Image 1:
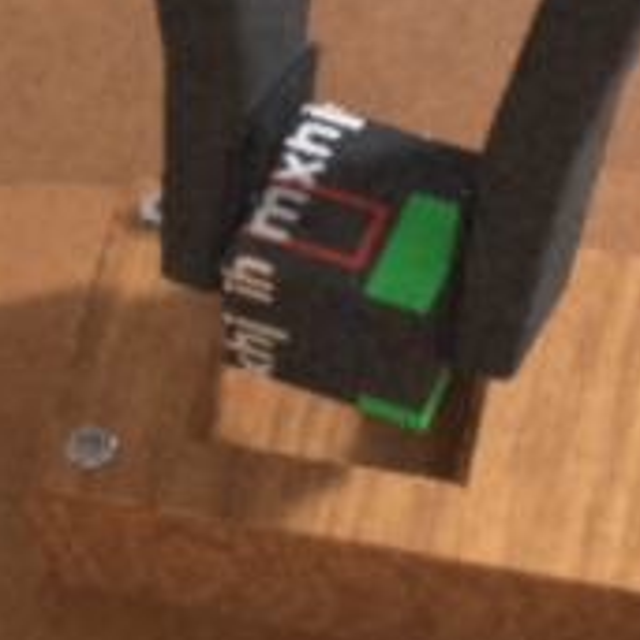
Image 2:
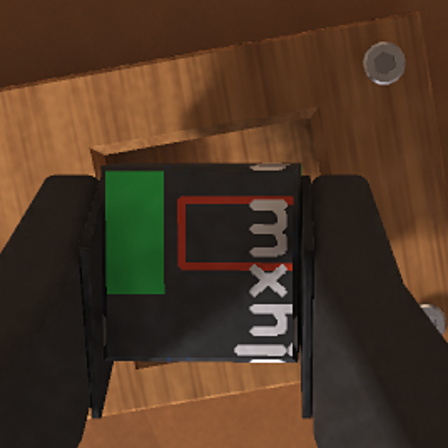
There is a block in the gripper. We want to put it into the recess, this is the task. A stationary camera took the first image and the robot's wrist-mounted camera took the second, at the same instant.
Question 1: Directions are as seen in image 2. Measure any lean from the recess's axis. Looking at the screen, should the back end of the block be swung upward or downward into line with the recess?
downward
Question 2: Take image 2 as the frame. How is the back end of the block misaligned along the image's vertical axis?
Tilted up
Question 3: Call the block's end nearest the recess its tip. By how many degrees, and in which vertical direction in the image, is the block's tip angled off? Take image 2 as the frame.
5° down
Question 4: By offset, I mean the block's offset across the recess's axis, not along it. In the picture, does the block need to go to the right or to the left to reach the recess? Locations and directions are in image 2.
It needs to go to the right.
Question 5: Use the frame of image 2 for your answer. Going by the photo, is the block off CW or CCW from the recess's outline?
It's off 10° CW.
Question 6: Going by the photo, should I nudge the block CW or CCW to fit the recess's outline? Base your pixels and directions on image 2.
Nudge it 10° CCW.
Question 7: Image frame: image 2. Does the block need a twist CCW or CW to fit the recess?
It needs a 10° twist CCW.
